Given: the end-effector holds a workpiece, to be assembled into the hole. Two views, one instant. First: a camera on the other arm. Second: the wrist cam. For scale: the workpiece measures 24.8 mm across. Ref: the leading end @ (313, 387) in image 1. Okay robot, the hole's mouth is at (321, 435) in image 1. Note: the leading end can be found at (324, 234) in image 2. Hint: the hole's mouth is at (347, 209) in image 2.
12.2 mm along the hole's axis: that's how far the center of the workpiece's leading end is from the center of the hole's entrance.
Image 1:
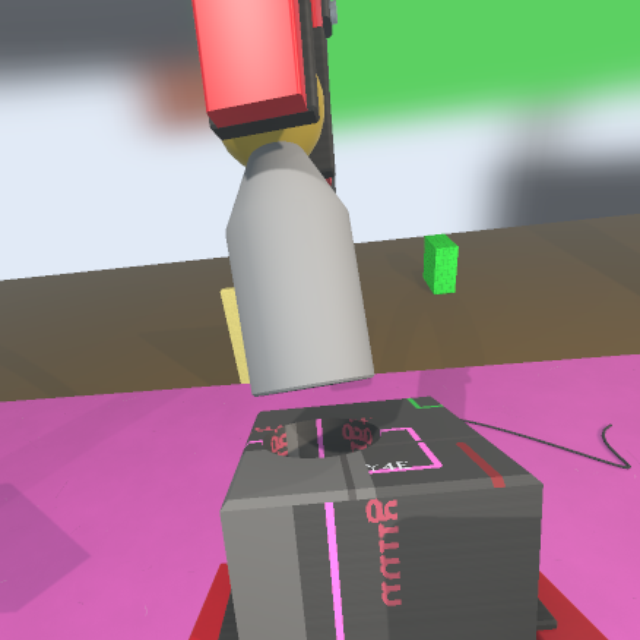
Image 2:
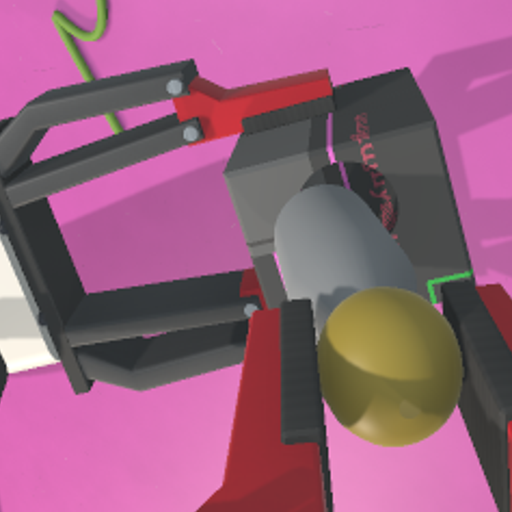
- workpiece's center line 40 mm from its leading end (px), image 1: (281, 189)
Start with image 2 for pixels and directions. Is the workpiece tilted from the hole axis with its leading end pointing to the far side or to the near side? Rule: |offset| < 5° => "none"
far side
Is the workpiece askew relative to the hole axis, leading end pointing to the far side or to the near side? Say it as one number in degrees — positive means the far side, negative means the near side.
7
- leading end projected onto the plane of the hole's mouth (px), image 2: (325, 211)
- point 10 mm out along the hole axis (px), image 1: (317, 391)
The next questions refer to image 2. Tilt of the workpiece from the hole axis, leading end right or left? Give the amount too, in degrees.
left, 11°
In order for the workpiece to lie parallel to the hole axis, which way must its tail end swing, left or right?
left
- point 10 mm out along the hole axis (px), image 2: (348, 227)
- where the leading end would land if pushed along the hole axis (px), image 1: (318, 444)
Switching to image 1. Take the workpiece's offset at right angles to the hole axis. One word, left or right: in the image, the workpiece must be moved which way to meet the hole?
right
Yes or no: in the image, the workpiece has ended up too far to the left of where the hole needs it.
Yes
